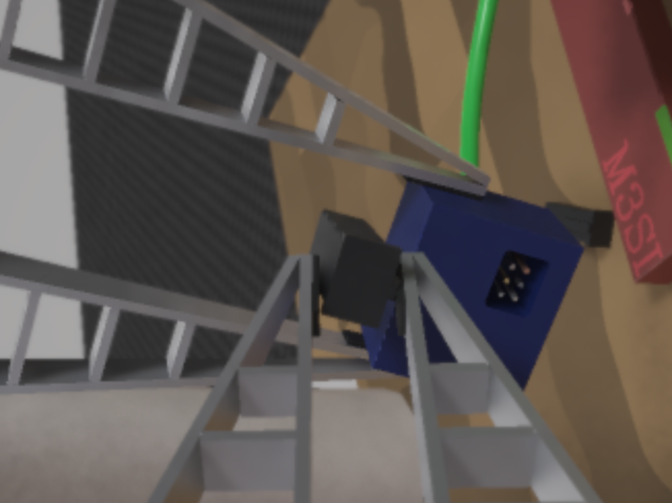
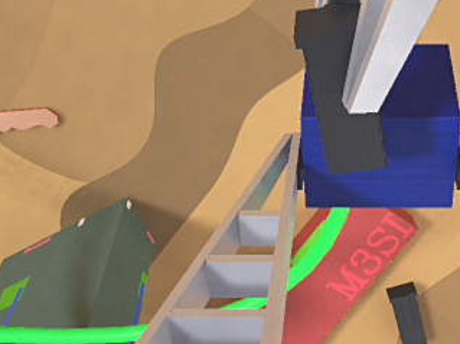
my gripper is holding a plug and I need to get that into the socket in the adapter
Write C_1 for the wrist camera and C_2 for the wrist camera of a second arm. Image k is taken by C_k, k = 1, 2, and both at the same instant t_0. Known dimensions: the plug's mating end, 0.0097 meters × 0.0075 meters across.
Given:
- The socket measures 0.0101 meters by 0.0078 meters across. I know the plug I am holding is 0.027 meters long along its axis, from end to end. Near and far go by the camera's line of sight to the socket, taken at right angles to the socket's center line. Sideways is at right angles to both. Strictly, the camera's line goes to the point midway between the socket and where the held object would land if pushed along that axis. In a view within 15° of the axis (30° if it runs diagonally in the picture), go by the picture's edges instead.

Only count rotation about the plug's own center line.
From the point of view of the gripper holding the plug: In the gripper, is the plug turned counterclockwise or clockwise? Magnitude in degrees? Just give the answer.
17.2 deg clockwise

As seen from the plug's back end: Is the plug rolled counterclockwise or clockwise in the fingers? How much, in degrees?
17.2 deg clockwise
